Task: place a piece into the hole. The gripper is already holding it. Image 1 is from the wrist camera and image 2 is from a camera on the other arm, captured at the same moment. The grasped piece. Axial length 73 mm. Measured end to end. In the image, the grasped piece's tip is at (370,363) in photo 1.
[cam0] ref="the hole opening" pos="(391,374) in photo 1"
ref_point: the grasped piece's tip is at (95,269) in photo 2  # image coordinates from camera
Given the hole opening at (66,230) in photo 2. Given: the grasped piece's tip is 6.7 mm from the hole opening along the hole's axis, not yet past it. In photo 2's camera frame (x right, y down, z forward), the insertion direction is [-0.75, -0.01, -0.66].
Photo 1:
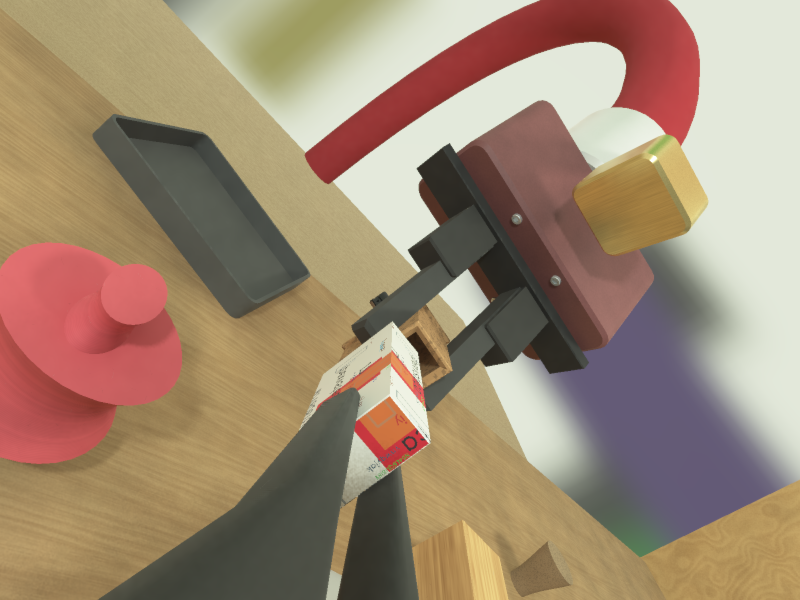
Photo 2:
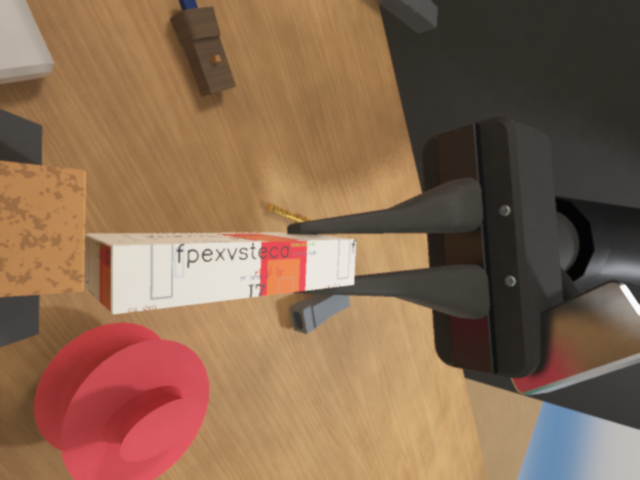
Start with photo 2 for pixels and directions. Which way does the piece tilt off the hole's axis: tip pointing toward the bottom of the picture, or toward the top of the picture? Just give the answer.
down
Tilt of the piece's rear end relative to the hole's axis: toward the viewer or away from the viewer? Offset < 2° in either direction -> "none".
none
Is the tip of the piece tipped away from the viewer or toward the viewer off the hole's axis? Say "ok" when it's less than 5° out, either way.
ok
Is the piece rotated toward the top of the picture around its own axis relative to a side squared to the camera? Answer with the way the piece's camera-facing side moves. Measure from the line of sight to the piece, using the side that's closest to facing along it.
no
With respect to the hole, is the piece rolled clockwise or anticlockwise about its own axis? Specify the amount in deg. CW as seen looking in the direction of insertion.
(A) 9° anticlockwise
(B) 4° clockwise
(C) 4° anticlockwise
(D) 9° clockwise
C
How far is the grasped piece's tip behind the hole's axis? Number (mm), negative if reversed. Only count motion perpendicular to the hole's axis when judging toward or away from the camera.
3
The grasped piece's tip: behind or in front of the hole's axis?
behind
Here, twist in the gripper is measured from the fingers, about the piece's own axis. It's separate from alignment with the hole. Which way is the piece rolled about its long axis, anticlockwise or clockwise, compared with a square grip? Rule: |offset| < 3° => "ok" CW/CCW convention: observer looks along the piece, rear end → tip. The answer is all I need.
anticlockwise
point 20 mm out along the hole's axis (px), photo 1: (388,392)
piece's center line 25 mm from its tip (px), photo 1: (366,387)
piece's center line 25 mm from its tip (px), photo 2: (194,263)
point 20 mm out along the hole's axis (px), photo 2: (155,232)
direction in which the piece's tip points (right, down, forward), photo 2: [-0.77, 0.02, -0.64]
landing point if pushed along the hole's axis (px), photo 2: (63,270)
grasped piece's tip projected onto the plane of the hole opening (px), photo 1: (371,358)
